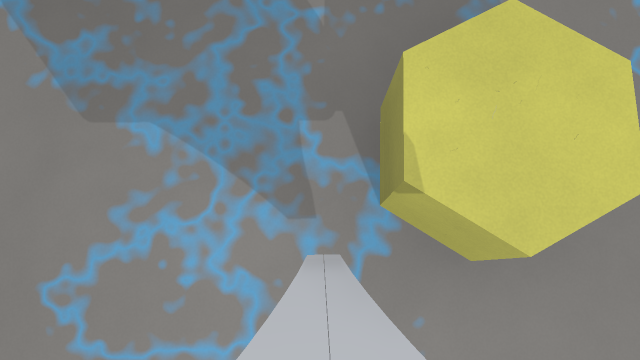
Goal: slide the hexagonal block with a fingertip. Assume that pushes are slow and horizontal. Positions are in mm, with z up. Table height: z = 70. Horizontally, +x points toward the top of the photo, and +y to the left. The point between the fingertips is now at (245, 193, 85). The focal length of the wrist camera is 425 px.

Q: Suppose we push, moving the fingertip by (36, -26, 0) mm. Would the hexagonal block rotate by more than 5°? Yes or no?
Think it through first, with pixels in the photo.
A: The push goes from (323, 261) to (401, 152).
In the photo, it goes mostly up.
The center of mass is at (490, 141). Projected to the push's height, it's at (482, 147).
The push's line passes left of the center of mass.
Pushing up, left of the center of mass, turns it clockwise.
Answer: Yes

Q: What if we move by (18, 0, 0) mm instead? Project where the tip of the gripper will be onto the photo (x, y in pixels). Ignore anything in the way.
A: (323, 204)
